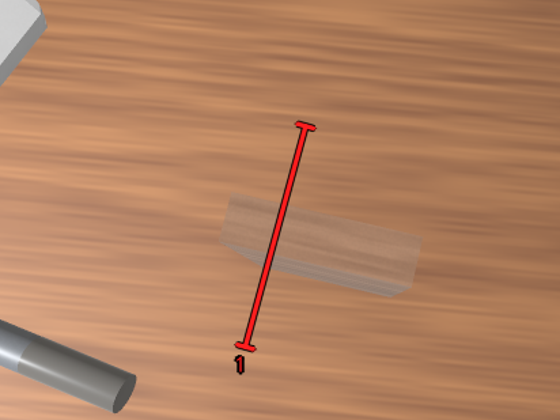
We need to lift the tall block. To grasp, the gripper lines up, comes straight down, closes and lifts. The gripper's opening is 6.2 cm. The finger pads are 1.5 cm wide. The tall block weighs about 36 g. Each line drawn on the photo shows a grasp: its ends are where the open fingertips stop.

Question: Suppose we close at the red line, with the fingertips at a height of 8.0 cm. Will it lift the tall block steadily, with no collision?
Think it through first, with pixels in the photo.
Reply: Open fingertips: (245, 346) and (305, 126)
Way in: clear.
Between the pads: nothing. They close 0.5 cm short of it.
Answer: No.
